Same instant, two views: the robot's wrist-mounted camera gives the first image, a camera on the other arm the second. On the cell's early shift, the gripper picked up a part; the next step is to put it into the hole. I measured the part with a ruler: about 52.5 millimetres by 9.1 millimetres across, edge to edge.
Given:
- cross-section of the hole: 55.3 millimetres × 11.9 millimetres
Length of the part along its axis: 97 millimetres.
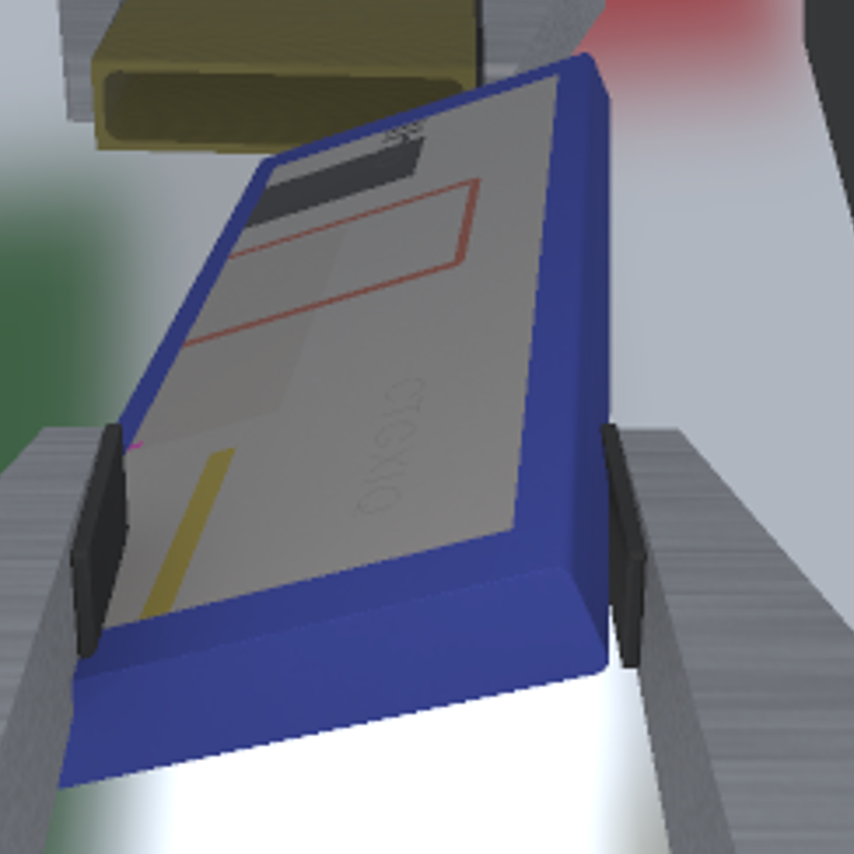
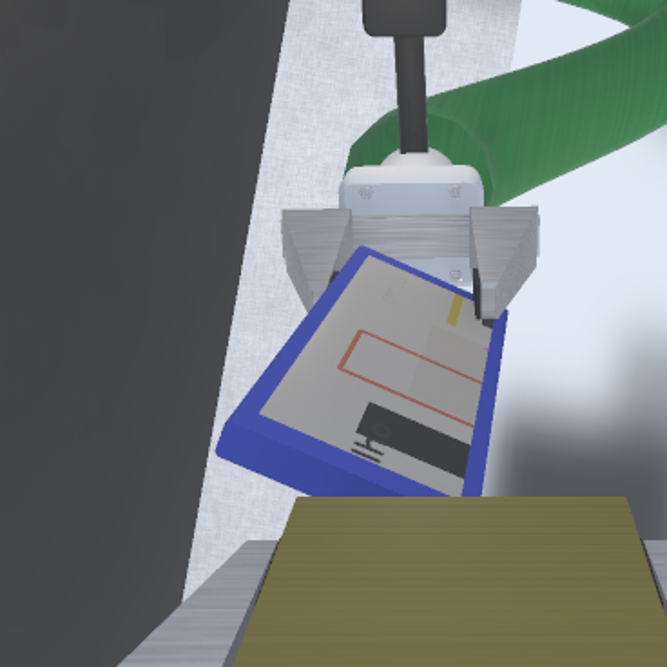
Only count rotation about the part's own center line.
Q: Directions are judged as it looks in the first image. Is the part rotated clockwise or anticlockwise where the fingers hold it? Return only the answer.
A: anticlockwise
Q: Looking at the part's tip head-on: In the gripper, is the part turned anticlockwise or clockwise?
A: clockwise
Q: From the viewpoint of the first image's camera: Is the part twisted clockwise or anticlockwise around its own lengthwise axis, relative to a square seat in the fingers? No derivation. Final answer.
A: anticlockwise
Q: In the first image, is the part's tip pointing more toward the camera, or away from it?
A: away
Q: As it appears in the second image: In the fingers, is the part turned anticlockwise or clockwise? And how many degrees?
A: 23° clockwise
